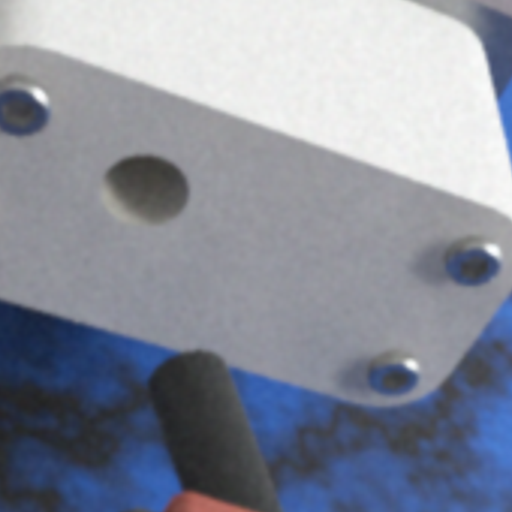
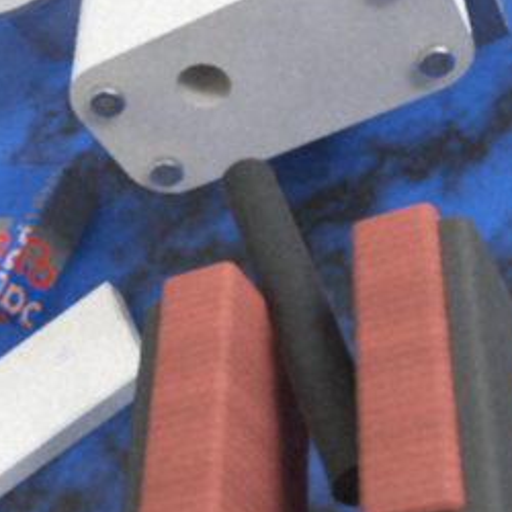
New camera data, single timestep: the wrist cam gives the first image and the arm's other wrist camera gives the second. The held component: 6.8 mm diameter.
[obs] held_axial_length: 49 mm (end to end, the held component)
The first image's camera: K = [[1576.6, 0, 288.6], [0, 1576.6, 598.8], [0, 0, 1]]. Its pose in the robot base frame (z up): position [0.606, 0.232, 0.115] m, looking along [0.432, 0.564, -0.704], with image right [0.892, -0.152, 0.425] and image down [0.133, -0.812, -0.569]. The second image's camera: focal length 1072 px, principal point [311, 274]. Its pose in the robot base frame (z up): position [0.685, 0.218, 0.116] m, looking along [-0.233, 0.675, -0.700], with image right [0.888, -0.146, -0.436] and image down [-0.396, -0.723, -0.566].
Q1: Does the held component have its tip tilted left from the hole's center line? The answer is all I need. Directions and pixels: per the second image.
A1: Yes
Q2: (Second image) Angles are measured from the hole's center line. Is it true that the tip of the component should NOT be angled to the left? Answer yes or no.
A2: yes
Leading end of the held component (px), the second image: [247, 180]
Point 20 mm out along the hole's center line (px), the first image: [146, 356]
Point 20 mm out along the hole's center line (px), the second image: [202, 190]
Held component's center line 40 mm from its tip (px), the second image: [339, 414]
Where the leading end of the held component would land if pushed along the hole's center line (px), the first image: [182, 234]
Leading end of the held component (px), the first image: [187, 379]
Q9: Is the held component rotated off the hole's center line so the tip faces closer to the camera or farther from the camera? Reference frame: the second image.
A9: Farther
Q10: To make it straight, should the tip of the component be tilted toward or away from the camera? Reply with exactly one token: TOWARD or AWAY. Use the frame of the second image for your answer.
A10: TOWARD
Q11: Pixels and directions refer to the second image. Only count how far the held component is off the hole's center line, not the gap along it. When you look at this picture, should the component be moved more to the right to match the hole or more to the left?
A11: left
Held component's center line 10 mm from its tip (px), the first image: [222, 474]
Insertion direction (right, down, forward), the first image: [-0.06, -0.79, 0.60]
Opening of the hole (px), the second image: [203, 85]
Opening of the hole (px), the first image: [145, 191]
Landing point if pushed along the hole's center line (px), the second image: [244, 88]
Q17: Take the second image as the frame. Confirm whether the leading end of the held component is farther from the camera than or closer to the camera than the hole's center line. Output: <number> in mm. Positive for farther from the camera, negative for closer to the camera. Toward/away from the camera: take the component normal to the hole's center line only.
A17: 0
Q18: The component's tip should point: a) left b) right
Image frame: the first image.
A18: b
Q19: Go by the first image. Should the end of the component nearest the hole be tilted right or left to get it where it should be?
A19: right
